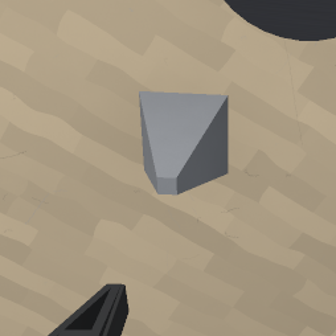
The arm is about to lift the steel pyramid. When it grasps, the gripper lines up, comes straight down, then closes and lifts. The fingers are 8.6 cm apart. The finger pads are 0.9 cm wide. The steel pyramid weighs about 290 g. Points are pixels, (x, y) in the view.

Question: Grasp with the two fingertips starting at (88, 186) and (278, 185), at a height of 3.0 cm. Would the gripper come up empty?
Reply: No.
